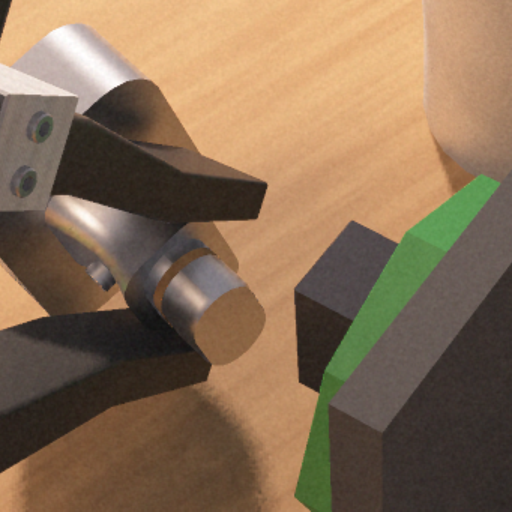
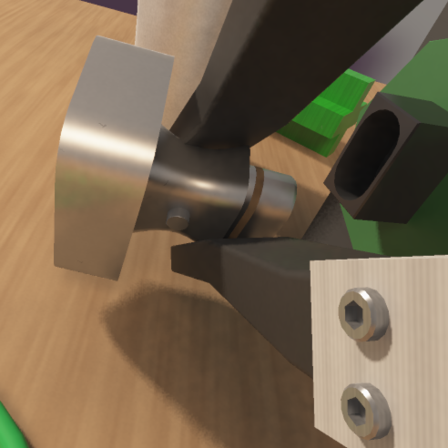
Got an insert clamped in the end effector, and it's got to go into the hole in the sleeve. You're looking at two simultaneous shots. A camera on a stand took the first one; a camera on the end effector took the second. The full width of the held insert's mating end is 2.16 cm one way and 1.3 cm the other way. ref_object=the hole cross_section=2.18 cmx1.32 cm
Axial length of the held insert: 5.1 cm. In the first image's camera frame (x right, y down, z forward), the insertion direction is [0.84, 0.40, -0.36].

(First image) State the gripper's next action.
Tilt the insert's tail end 13° toward the bottom of the picture and 7° to the near side, pivoting on its tip. Roll it 18° counterclockwise, as seen from its tail end. Move the insert 10.6 mm toward the top of the picture and 12.7 mm to the near side. Then guide it straight in.

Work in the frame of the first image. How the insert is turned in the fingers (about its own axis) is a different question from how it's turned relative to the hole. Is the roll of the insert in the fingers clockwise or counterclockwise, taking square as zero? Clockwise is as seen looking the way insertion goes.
counterclockwise
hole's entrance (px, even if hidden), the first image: (323, 301)
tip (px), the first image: (230, 326)
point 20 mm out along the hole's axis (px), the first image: (219, 246)
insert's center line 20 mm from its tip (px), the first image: (155, 254)
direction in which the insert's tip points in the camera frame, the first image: [0.67, 0.56, -0.48]
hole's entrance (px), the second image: (363, 156)
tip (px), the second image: (275, 214)
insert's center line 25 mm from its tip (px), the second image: (178, 189)
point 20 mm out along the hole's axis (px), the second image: (290, 147)
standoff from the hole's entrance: 16.8 mm
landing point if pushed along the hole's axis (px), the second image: (333, 219)
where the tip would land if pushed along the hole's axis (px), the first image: (315, 372)

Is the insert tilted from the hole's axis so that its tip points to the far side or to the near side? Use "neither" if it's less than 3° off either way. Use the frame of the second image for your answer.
near side

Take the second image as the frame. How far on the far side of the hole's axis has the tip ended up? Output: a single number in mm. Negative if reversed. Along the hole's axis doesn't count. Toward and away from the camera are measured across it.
+5.5

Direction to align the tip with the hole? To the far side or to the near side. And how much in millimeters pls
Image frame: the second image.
5.5 mm to the near side
